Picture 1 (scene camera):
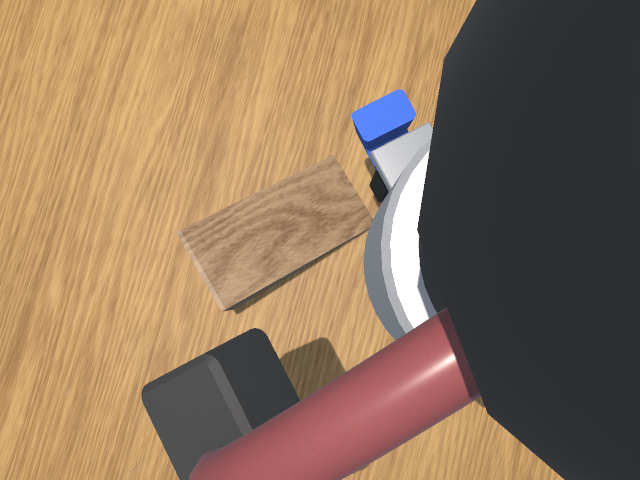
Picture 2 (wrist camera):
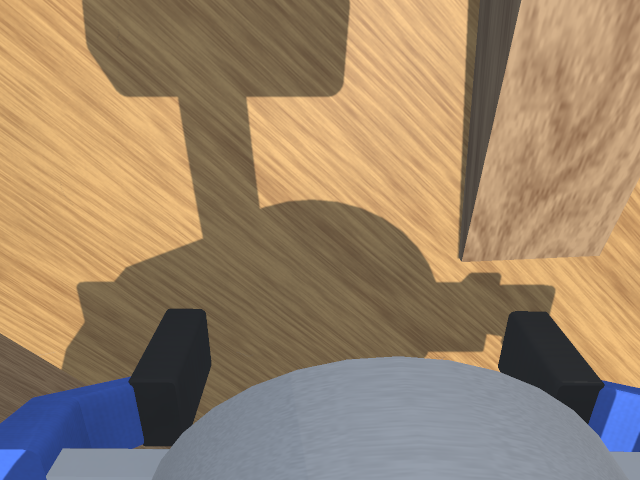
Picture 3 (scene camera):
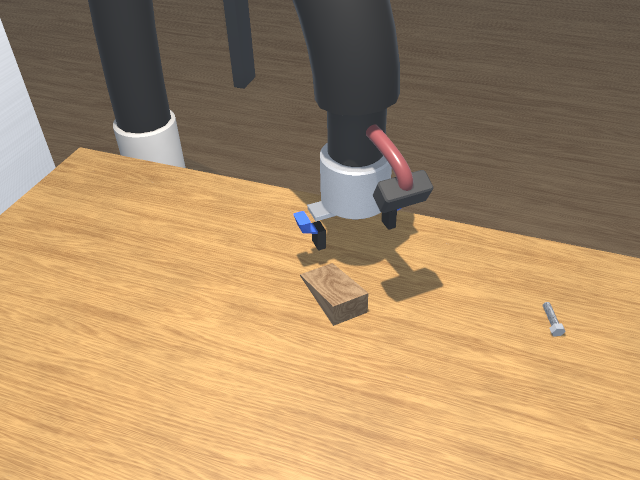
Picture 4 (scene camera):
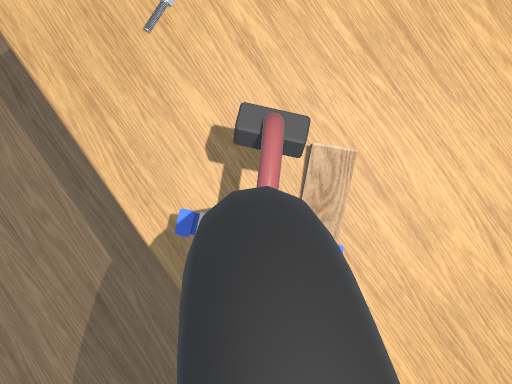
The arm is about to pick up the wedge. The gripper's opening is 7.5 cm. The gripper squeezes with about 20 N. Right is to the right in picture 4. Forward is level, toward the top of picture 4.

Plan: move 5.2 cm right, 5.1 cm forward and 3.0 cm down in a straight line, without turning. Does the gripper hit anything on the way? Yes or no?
Yes
